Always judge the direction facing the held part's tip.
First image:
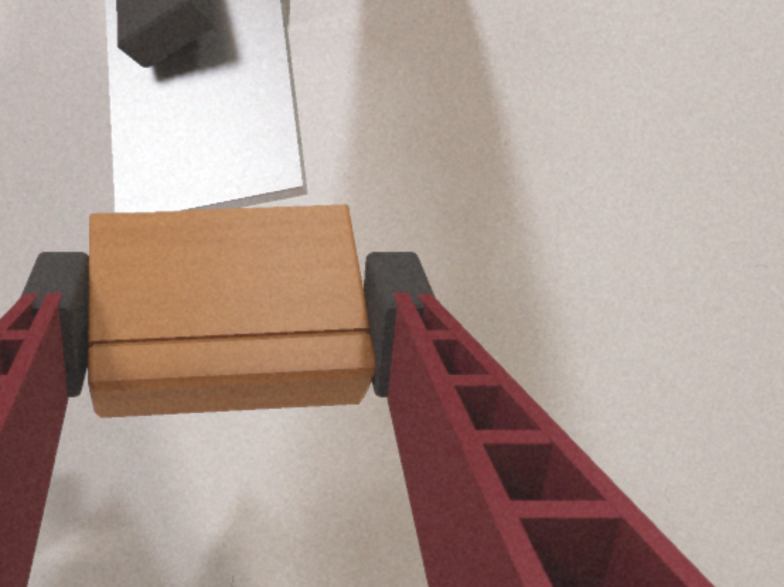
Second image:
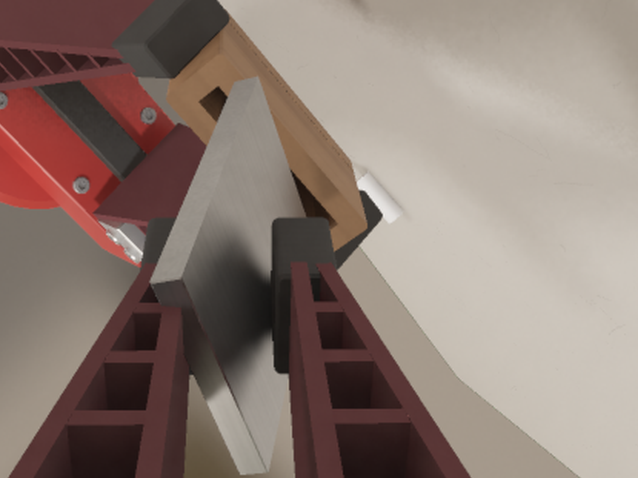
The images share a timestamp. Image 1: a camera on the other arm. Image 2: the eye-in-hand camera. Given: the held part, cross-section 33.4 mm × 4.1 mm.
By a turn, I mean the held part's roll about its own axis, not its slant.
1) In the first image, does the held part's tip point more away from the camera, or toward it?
Toward
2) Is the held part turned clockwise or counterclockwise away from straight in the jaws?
Clockwise
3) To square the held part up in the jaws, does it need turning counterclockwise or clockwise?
Counterclockwise
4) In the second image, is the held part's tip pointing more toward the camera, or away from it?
Away
